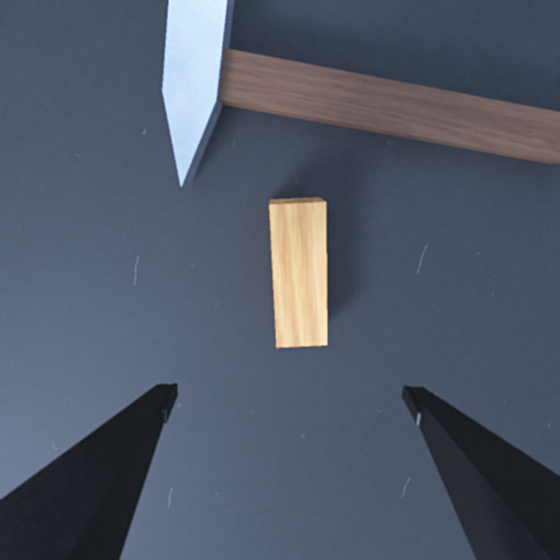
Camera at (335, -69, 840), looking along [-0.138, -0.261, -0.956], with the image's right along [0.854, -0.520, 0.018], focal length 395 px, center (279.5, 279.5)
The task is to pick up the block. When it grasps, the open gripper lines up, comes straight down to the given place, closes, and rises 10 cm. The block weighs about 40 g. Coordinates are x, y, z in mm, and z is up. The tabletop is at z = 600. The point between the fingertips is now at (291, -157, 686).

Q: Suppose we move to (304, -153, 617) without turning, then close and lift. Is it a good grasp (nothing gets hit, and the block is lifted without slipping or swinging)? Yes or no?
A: Yes

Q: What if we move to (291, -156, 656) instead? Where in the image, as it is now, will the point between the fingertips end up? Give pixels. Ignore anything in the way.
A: (288, 355)

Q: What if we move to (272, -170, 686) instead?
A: (270, 429)
